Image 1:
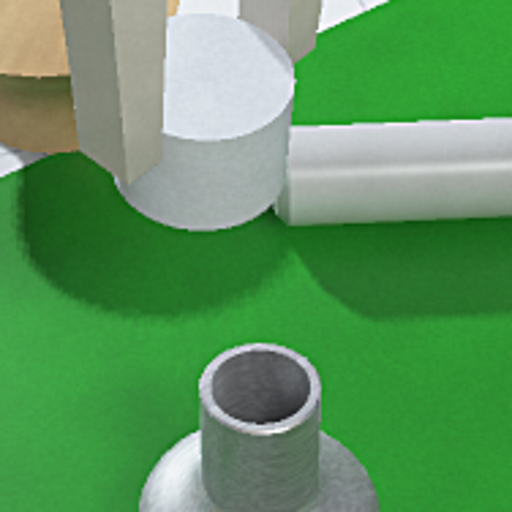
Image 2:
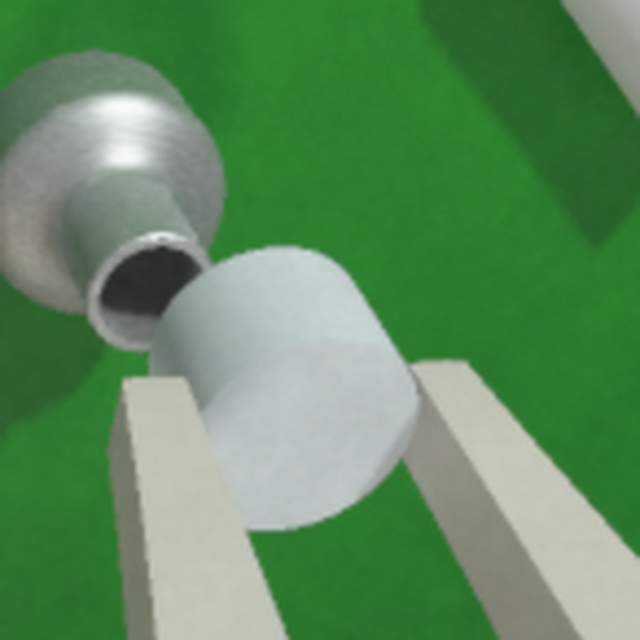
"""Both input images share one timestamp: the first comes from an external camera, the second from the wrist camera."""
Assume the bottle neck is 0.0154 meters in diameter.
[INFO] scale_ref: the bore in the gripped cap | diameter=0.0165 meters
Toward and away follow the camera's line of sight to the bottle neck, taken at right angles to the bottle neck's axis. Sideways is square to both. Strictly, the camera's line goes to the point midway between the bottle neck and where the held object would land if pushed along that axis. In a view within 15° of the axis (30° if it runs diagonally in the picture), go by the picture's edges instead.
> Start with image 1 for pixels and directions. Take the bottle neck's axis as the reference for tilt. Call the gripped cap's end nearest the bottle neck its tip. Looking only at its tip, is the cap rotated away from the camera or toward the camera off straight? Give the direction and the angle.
Away from the camera, 4°

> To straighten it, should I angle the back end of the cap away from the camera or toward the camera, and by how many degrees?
Away from the camera, 4 degrees

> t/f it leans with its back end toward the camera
true

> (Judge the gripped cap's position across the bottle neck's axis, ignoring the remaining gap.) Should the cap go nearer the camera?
Yes

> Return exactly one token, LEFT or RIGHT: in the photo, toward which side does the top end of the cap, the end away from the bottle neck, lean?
RIGHT

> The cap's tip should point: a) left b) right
b

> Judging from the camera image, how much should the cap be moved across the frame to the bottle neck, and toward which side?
7 mm toward the right

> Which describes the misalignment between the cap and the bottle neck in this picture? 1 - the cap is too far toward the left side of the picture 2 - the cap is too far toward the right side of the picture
1

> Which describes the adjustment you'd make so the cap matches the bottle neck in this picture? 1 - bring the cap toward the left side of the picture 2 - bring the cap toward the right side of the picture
2
